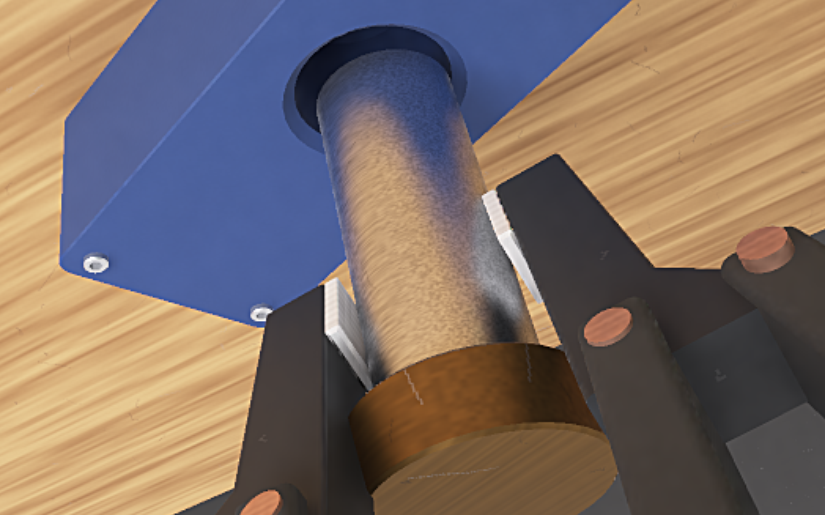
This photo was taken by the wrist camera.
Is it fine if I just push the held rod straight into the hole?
Yes. It's lined up and straight, so push it straight in.
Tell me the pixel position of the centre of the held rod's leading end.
(384, 101)
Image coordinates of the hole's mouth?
(375, 96)
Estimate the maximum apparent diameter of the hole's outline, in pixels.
161 px
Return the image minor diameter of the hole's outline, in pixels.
112 px
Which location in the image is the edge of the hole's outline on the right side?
(453, 75)
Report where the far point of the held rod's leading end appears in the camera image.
(395, 145)
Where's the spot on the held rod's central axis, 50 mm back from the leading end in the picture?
(462, 387)
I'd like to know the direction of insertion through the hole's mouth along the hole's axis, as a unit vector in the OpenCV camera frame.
[-0.16, -0.70, 0.70]
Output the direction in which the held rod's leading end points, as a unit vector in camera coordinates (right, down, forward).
[-0.16, -0.70, 0.70]
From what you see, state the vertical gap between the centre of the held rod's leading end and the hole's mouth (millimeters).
1 mm
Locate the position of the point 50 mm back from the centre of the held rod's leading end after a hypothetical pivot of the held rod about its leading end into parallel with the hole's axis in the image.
(460, 387)
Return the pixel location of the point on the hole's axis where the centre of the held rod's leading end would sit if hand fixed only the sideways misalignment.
(377, 101)
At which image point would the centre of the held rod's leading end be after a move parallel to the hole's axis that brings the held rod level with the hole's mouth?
(383, 95)
